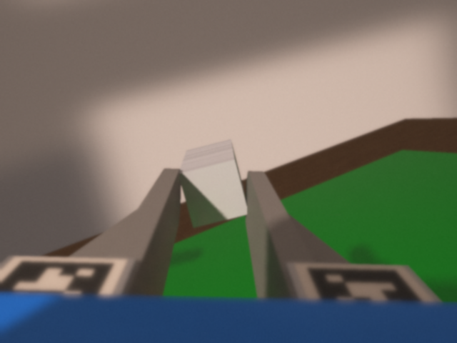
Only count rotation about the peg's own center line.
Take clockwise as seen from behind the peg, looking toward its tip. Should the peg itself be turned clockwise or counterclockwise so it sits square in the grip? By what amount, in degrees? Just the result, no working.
clockwise, 16 degrees
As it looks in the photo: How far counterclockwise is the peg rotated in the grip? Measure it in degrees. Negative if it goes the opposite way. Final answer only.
16
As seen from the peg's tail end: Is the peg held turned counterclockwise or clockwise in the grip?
counterclockwise
